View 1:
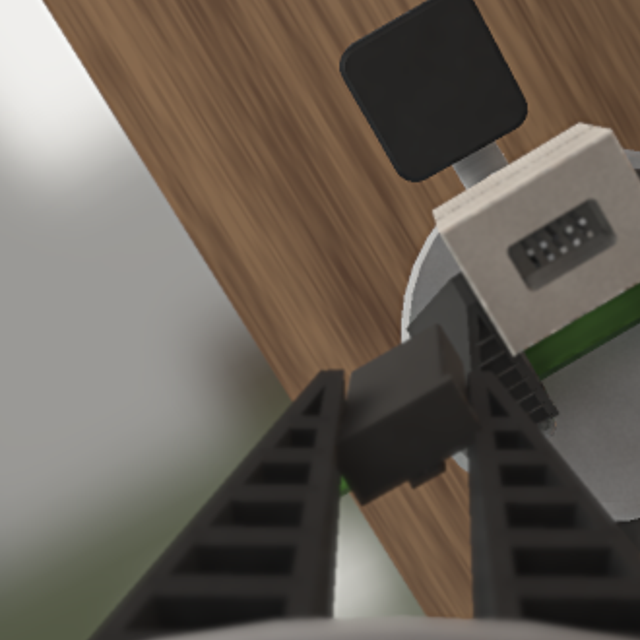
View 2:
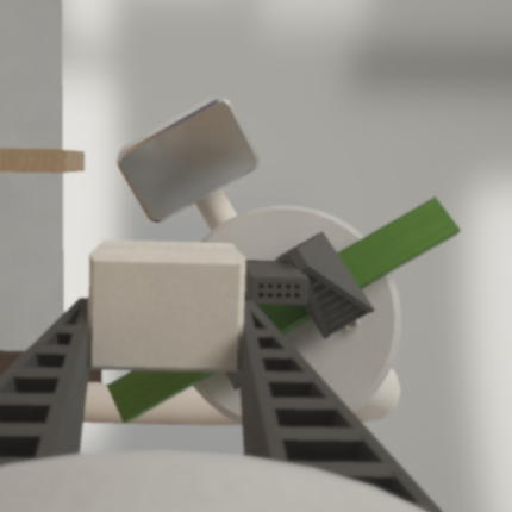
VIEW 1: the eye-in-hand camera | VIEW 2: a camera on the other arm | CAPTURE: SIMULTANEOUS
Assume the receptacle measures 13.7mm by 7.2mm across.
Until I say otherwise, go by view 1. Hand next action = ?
Shift the grasped wire connector 21 mm right and 14 mm up in the image. Then guide it straight in.
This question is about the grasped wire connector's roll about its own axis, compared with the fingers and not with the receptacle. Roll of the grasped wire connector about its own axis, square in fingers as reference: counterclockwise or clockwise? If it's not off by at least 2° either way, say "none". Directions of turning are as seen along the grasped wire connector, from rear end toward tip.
counterclockwise
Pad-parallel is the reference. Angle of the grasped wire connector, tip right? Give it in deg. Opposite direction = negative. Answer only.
0
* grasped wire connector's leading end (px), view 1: [406, 368]
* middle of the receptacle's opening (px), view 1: [562, 245]
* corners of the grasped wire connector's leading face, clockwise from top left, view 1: [348, 372], [438, 321], [464, 364], [375, 415]
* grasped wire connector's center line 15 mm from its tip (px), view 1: [406, 409]
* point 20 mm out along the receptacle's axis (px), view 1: [592, 274]
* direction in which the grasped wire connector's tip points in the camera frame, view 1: [-0.02, -0.18, 0.98]
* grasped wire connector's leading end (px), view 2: [279, 290]
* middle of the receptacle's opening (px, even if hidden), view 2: [166, 288]
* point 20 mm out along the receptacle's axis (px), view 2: [167, 273]
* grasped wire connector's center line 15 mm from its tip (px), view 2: [269, 279]
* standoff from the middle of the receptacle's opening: 9 mm
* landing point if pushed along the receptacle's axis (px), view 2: [286, 298]
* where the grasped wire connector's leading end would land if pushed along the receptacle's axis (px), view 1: [405, 350]
